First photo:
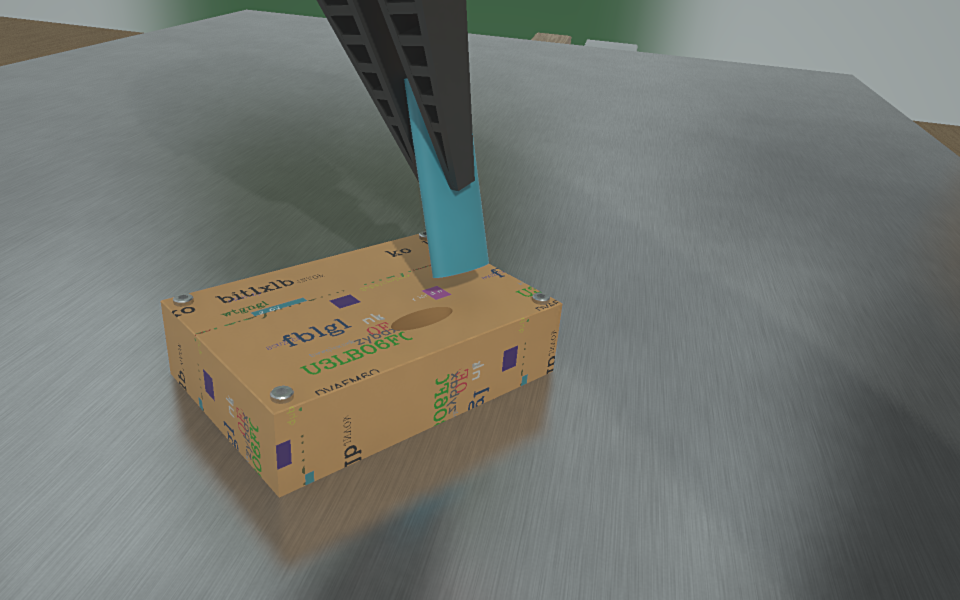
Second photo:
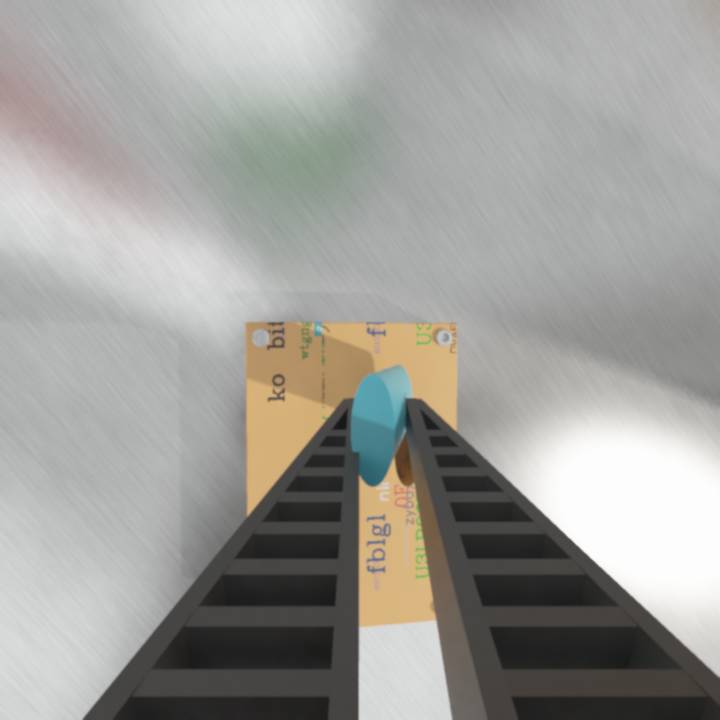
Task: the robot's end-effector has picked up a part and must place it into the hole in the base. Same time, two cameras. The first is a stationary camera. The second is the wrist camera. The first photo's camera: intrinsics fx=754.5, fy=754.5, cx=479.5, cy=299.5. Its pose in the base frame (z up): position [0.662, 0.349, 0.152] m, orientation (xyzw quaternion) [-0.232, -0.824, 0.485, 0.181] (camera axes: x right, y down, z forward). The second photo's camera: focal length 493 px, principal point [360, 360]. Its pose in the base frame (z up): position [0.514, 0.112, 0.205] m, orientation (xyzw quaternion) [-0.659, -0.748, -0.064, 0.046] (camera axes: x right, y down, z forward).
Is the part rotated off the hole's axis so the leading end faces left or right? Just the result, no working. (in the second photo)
right
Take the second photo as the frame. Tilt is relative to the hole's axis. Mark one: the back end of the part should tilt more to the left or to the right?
right
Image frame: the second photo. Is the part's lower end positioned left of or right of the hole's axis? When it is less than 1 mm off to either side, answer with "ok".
left
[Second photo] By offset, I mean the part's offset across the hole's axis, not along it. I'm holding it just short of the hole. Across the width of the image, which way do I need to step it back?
To the right.
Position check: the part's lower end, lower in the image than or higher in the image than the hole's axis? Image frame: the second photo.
higher
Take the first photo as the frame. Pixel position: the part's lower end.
[461, 269]
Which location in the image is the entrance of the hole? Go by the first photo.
[422, 318]
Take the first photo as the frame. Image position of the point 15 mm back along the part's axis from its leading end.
[455, 227]
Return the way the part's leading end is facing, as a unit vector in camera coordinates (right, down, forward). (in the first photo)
[0.13, 0.96, 0.23]
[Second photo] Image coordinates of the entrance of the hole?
[407, 453]
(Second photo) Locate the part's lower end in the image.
[398, 399]
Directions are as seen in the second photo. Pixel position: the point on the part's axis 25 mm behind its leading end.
[391, 408]
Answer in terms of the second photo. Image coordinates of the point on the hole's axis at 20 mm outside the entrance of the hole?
[422, 466]
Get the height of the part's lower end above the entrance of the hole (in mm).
10.0
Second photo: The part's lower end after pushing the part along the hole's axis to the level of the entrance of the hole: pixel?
[392, 396]
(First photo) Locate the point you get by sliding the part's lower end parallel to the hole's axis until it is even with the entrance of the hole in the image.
[459, 295]
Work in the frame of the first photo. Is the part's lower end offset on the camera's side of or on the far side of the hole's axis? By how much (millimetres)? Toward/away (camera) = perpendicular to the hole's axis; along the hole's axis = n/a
18.0 mm to the far side
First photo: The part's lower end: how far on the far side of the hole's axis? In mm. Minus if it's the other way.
18.0
